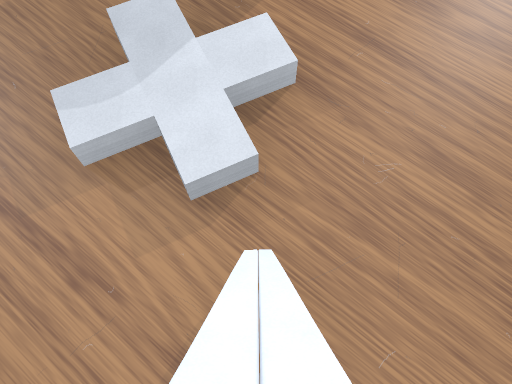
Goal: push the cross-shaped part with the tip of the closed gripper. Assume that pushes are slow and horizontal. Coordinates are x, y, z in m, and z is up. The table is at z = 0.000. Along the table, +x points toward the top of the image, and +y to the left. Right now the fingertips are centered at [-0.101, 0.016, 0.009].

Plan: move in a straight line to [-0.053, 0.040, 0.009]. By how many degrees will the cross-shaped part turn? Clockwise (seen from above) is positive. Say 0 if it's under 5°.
0

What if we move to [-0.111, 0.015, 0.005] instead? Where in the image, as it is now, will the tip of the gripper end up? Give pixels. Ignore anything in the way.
[260, 291]
